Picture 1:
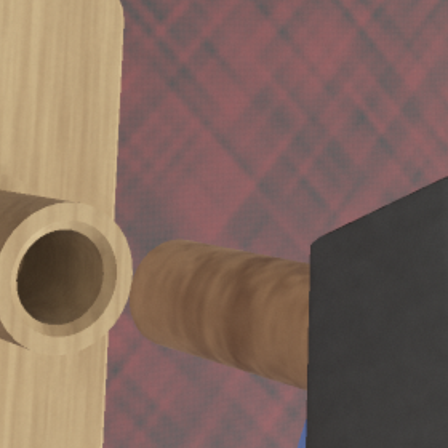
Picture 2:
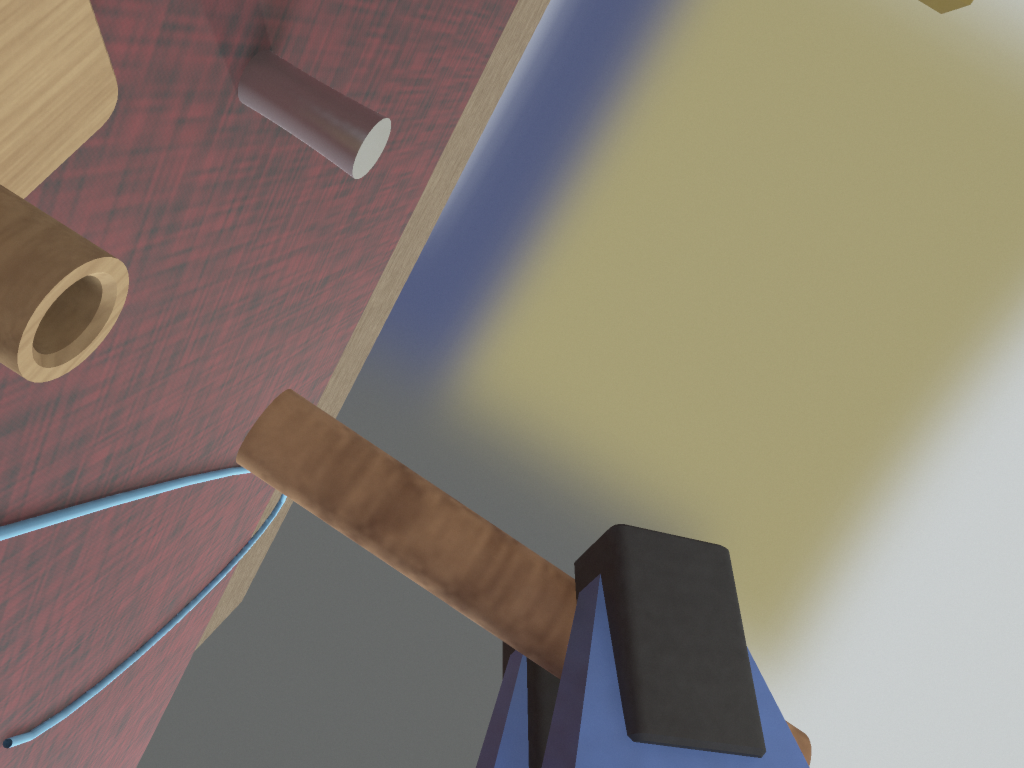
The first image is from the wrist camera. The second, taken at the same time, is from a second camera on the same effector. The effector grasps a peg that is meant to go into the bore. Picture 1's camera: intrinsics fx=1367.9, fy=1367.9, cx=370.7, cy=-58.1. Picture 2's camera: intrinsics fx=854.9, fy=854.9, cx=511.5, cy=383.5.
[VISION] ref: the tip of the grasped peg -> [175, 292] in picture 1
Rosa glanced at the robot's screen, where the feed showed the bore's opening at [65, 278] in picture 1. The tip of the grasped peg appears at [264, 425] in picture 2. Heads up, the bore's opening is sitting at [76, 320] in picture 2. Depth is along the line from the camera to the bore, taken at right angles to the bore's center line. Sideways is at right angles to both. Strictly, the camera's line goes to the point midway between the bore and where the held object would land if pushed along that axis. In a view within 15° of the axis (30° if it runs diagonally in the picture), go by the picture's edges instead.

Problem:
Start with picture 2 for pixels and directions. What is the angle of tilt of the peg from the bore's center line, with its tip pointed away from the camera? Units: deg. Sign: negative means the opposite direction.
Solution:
-2
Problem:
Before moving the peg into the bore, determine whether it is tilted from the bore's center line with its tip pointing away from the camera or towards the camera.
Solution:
Towards
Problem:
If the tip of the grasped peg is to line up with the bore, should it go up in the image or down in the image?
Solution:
Down
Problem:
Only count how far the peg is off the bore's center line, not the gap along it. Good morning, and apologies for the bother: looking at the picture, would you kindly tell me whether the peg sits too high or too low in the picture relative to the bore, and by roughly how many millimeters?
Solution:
Too high, by 1.3 mm
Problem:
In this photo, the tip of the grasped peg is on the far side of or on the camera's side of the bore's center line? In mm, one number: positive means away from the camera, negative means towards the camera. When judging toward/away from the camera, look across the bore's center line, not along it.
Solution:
0.4
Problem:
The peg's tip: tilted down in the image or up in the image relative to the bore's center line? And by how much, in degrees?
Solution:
1 deg up
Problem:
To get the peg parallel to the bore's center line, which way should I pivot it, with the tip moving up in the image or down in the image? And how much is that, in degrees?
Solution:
1 deg down
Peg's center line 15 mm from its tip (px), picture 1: [265, 314]
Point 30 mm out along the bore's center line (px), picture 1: [202, 315]
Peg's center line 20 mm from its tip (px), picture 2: [411, 524]
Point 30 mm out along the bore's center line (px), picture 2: [298, 462]
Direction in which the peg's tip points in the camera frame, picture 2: [-0.83, -0.56, 0.00]
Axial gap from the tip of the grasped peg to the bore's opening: 24.4 mm
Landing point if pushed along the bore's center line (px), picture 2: [85, 311]
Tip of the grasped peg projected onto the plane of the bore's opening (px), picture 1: [66, 265]
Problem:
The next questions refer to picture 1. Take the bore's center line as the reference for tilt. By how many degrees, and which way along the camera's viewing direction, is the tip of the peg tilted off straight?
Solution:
3° toward the camera
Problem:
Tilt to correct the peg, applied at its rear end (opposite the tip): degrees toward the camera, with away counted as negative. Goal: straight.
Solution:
3°
